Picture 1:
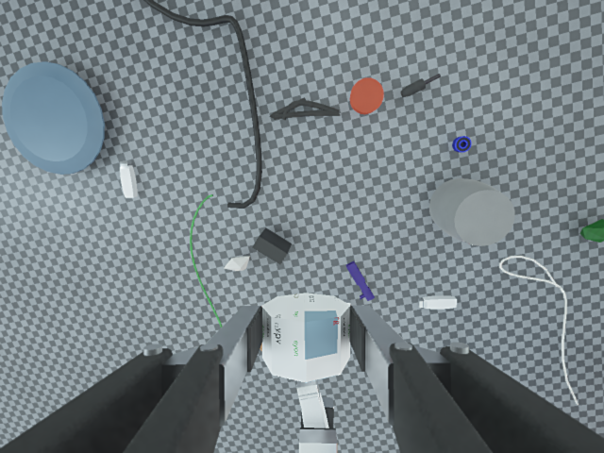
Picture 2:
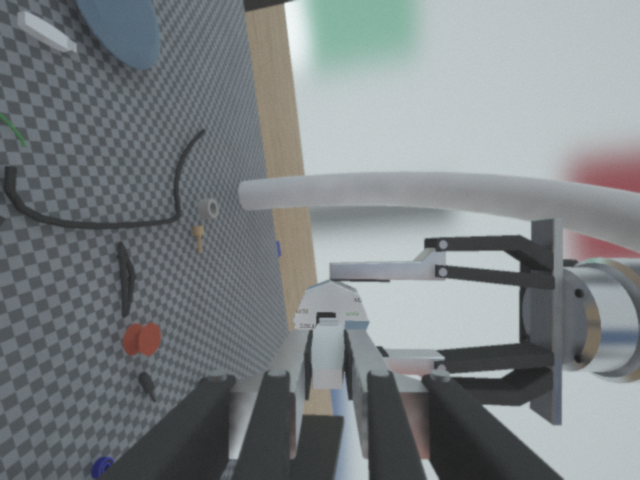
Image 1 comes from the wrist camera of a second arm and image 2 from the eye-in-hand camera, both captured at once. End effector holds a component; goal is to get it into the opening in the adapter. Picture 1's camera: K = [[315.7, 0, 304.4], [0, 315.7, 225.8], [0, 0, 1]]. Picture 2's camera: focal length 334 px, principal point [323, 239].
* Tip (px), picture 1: [306, 380]
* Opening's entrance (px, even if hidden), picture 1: [307, 355]
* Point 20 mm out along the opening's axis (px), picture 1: [307, 396]
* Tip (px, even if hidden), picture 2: [329, 326]
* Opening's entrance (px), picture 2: [326, 322]
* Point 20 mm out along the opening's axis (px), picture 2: [324, 331]
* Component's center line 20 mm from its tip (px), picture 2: [328, 346]
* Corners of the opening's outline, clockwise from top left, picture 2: [316, 312], [335, 312], [335, 331], [316, 331]
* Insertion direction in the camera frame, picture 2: [0.04, 0.02, 1.00]
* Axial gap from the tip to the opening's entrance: 10.8 mm
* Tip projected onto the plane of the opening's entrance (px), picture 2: [329, 321]
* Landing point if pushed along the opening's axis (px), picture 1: [306, 357]

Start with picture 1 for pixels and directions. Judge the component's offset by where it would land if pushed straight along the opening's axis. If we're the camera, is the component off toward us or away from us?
toward us

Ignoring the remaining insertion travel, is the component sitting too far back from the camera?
No.

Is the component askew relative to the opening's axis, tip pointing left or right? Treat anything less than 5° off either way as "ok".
Left

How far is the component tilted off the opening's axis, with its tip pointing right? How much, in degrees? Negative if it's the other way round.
-11.5

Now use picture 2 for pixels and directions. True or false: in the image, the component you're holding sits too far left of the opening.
False

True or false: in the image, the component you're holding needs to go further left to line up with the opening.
True

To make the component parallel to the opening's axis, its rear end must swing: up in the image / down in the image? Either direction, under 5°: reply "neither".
Up

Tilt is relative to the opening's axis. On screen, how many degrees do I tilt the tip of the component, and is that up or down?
11.5°, down
